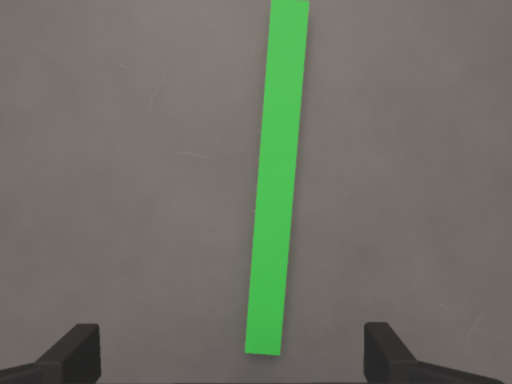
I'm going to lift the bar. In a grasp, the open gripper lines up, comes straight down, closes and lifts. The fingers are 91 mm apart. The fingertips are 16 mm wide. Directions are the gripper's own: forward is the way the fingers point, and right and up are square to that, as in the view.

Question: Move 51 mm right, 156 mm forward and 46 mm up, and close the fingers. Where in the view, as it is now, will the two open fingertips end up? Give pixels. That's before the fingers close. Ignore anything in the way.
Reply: [253, 186] and [376, 185]

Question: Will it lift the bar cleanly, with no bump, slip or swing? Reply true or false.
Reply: true
